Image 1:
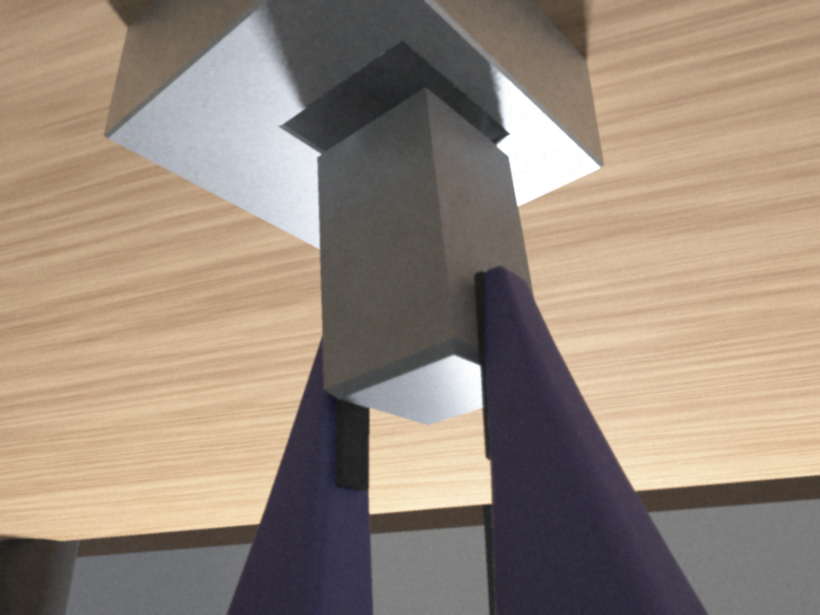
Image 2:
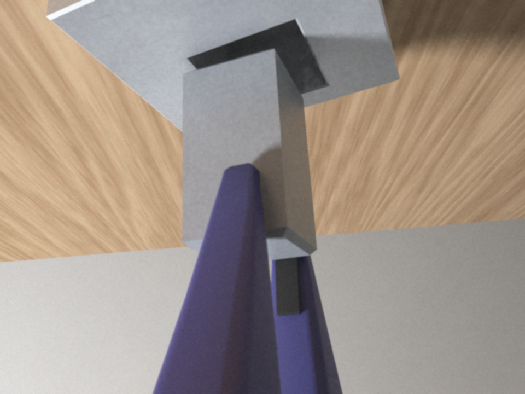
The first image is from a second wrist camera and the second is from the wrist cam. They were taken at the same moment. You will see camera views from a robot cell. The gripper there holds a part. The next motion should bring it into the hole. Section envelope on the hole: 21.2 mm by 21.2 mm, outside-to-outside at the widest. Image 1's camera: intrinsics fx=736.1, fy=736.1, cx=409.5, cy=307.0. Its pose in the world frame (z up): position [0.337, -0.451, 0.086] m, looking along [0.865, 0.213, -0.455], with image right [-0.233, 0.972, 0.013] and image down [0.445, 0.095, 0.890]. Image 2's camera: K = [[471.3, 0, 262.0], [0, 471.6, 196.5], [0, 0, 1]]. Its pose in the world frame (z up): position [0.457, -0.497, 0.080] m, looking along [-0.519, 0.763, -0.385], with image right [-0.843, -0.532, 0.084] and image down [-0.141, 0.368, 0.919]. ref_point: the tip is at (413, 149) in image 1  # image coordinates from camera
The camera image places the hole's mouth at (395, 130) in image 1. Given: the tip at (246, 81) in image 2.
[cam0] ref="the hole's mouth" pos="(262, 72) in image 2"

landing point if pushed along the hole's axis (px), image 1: (413, 144)
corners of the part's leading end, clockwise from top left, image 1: (329, 149), (423, 89), (496, 149), (406, 198)
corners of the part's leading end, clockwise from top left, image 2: (191, 70), (270, 48), (295, 92), (226, 108)

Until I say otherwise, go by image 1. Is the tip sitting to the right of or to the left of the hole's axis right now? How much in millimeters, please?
right, 2.4 mm

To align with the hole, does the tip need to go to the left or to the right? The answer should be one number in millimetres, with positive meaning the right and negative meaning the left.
-2.4
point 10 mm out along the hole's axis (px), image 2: (267, 115)
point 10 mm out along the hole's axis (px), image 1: (396, 191)

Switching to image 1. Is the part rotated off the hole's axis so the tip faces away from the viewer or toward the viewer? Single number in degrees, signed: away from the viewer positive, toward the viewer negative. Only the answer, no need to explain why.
-1
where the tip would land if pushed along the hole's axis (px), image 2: (245, 78)

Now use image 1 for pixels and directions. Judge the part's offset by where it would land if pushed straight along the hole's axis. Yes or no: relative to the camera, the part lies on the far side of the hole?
Yes

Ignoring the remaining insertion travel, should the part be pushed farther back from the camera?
No.

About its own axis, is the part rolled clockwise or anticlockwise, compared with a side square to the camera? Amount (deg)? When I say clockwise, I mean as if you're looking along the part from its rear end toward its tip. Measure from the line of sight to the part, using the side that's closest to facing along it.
anticlockwise, 36°
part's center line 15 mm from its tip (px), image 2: (249, 149)
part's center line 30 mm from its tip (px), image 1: (434, 352)
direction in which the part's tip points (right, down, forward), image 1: [-0.08, -0.89, 0.44]
